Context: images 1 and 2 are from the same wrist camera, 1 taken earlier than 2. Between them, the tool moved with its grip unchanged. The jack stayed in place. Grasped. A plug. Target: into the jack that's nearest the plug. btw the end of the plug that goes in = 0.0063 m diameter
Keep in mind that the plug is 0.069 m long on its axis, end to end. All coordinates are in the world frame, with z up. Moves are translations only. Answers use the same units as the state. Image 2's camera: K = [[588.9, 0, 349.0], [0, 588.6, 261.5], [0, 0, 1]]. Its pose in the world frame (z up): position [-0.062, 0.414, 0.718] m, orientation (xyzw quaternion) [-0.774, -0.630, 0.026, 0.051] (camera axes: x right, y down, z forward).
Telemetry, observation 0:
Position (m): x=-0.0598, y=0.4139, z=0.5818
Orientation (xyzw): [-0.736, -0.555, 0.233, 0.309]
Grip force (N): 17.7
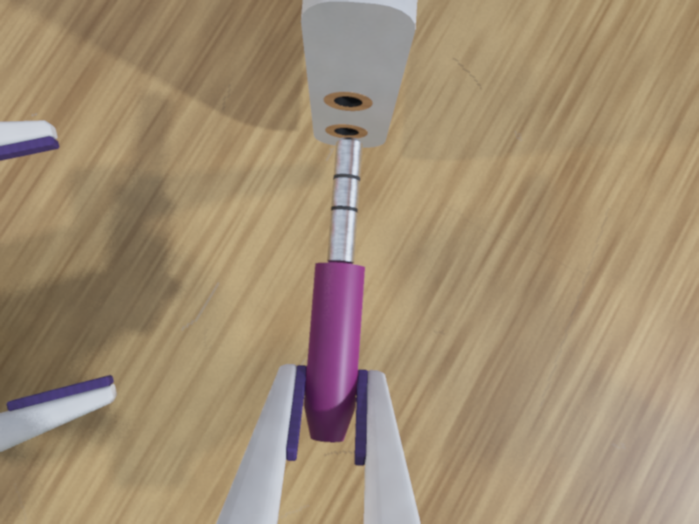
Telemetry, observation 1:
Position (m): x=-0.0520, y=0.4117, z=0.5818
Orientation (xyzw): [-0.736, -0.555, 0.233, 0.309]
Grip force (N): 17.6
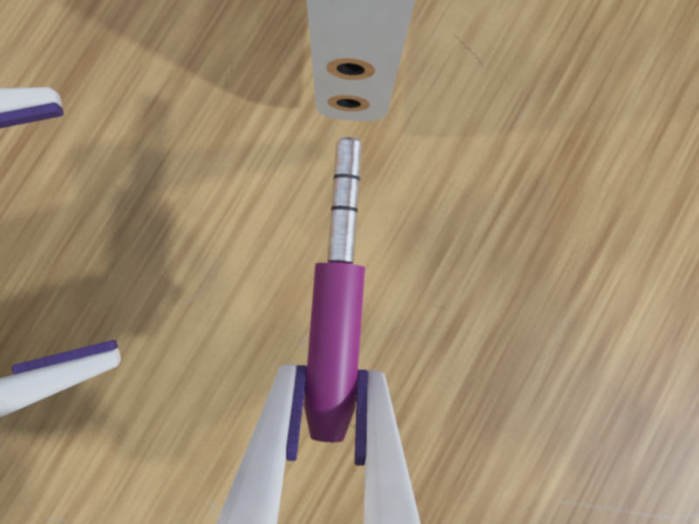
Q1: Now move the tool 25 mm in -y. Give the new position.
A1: x=-0.0520, y=0.3867, z=0.5818
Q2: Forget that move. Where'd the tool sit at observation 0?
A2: x=-0.0598, y=0.4139, z=0.5818
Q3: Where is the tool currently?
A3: x=-0.0520, y=0.4117, z=0.5818
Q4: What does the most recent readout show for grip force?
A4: 17.6 N
